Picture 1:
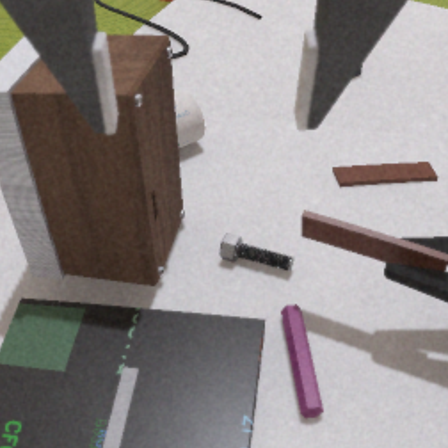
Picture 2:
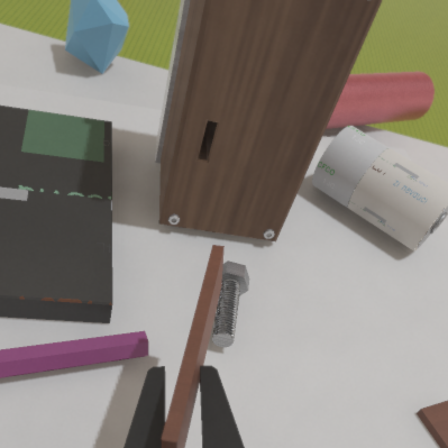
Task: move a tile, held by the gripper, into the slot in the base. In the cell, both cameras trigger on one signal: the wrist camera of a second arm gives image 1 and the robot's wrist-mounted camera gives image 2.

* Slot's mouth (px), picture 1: [155, 205]
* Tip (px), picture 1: [302, 223]
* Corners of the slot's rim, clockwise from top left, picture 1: [154, 188], [158, 215], [155, 220], [152, 194]
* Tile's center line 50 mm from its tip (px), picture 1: [415, 258]
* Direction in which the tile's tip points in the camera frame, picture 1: [-0.92, -0.32, 0.23]
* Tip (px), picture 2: [217, 265]
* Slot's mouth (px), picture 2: [207, 142]
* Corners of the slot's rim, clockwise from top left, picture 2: [207, 121], [217, 123], [207, 161], [197, 159]
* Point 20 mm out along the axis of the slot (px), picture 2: [210, 174]
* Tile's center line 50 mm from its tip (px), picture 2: [182, 406]
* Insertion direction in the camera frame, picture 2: [-0.03, -0.78, 0.62]
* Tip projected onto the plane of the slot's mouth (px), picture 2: [207, 141]
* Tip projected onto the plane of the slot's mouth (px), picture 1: [155, 204]
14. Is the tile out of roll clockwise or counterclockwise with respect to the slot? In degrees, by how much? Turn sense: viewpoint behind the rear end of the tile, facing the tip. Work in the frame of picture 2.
Counterclockwise, 12 degrees
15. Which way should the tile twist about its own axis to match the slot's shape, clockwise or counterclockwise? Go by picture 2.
Clockwise
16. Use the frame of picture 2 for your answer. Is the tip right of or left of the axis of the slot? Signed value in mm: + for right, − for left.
0.0
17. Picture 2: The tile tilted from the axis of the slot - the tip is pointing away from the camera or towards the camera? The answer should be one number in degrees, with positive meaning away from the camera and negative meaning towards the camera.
5
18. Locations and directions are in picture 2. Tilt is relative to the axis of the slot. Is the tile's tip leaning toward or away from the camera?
It's leaning away from the camera.
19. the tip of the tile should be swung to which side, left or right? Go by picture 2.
left
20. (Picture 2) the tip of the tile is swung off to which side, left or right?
right
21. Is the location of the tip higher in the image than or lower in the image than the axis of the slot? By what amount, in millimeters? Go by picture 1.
Higher, 0.1 mm
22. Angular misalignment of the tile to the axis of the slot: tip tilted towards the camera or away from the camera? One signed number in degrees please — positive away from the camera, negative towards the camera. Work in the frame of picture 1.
10
